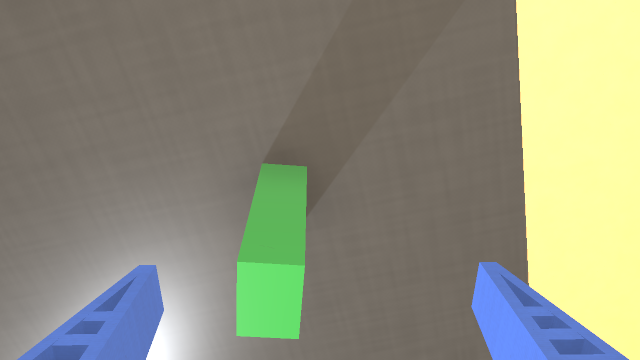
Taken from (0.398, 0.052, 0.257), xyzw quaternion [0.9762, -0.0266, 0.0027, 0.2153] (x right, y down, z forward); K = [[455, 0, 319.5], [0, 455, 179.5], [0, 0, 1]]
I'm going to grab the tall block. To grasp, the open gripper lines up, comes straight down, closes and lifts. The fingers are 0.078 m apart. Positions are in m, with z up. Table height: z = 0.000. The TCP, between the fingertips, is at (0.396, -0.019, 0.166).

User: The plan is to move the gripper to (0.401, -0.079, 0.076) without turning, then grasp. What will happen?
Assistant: A finger hits the tall block on the way in.

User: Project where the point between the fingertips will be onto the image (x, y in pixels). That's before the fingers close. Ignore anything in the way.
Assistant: (333, 267)

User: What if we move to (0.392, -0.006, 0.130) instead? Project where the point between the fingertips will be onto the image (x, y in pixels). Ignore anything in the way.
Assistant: (302, 179)

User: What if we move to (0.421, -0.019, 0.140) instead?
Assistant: (401, 226)

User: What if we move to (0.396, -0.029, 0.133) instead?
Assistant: (318, 244)

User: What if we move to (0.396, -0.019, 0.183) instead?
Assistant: (319, 336)

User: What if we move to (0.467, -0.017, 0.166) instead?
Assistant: (607, 263)

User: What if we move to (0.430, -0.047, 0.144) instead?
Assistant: (429, 307)
